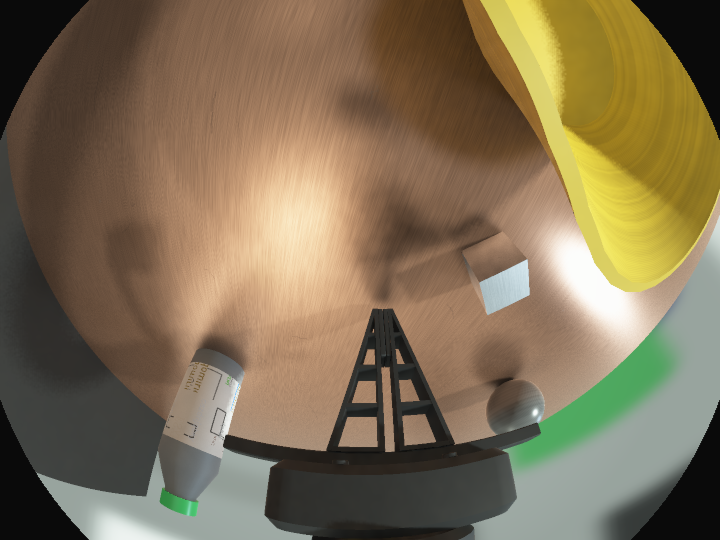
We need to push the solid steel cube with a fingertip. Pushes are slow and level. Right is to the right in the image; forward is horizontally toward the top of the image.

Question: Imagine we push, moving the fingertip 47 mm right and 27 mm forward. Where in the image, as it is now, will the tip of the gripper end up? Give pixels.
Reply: (477, 275)

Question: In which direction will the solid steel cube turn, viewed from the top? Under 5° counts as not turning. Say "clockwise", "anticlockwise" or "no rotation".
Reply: no rotation
